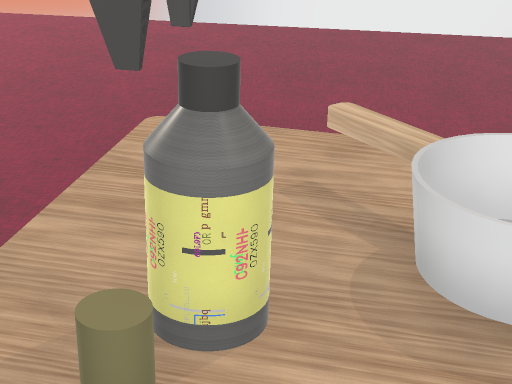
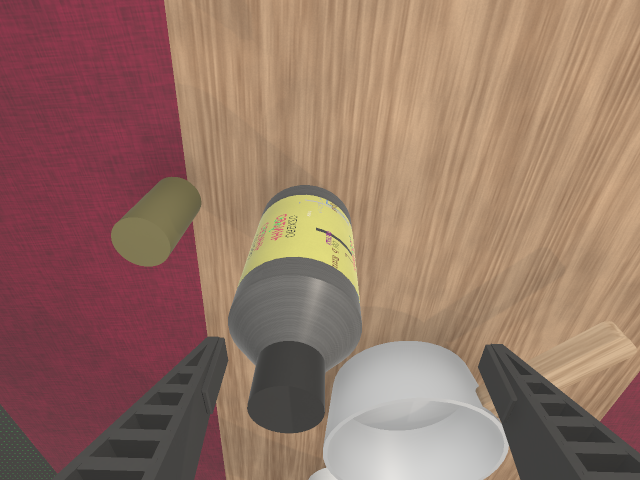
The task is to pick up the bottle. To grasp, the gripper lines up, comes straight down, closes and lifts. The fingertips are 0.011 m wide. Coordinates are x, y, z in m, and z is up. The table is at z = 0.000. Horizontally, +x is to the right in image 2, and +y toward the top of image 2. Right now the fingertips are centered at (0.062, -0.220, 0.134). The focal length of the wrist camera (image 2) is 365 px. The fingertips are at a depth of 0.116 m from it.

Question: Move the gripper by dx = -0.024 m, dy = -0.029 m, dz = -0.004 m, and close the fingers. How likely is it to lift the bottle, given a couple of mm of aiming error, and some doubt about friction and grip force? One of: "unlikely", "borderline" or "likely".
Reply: likely

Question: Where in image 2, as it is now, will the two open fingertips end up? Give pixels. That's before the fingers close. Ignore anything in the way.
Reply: (174, 393) and (393, 399)

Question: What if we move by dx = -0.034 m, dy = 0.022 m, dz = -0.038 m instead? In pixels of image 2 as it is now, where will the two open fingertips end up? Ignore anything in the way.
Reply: (152, 228) and (366, 233)

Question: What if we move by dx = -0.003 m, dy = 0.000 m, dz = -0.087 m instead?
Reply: (261, 219) and (416, 223)

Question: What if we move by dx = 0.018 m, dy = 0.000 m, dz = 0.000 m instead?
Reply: (281, 349) and (536, 356)

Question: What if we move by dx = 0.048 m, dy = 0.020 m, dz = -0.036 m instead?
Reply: (370, 238) and (589, 243)

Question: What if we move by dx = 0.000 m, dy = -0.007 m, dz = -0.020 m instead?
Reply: (241, 319) and (457, 325)

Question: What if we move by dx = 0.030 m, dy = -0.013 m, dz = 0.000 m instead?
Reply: (321, 377) and (563, 383)

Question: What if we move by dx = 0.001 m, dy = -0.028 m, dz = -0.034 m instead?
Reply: (255, 333) and (440, 338)

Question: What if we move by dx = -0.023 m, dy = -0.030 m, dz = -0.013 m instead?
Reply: (187, 374) and (393, 380)
